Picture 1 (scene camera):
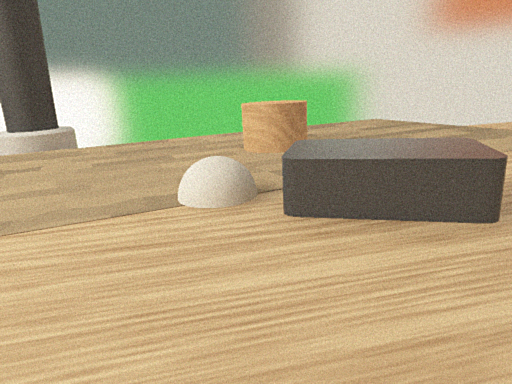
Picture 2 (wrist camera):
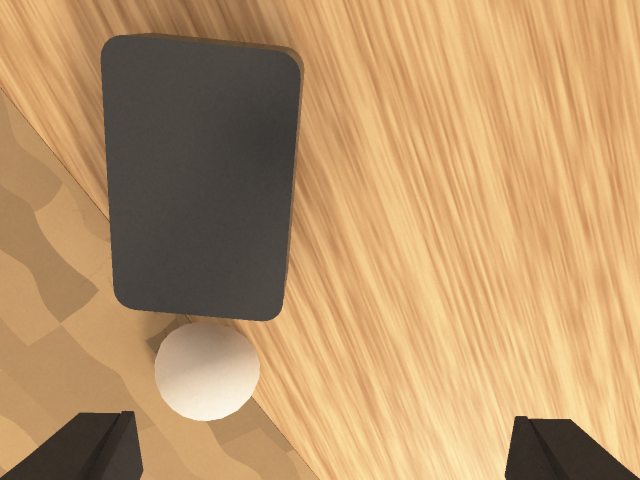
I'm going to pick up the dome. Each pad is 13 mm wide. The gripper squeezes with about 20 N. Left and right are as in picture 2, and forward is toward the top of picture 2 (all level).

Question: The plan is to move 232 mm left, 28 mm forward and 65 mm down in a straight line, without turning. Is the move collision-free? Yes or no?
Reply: Yes
